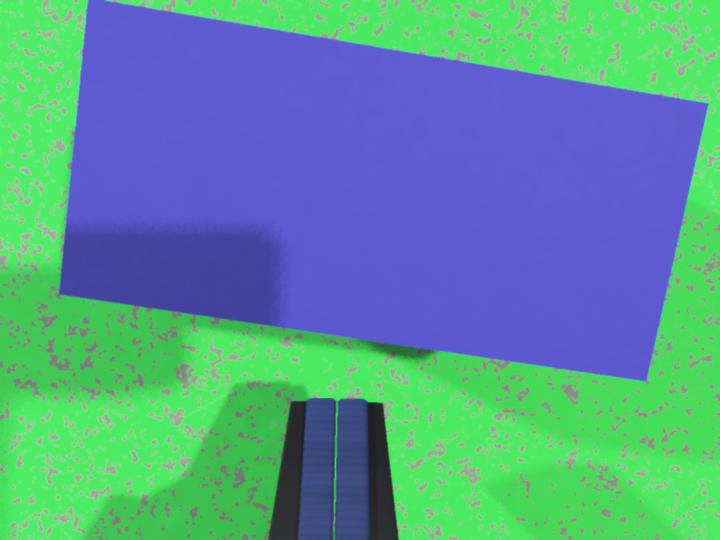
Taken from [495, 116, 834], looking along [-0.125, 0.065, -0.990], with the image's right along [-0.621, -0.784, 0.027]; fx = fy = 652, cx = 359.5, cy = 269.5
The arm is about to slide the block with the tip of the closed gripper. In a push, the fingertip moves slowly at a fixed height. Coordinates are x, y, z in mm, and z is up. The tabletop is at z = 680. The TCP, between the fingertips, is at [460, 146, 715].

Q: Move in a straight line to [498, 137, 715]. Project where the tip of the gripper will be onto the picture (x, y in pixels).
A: [248, 238]

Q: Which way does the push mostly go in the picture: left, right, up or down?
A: up

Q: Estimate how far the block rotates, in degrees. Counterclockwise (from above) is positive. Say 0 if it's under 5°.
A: -21
